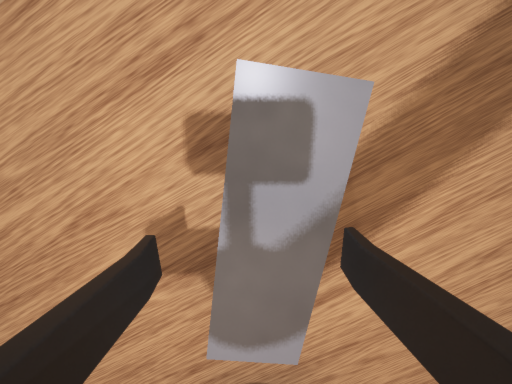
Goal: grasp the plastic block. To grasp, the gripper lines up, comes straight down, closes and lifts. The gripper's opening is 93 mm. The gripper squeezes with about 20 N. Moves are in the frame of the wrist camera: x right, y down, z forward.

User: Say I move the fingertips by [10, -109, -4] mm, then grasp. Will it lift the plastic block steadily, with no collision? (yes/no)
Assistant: no
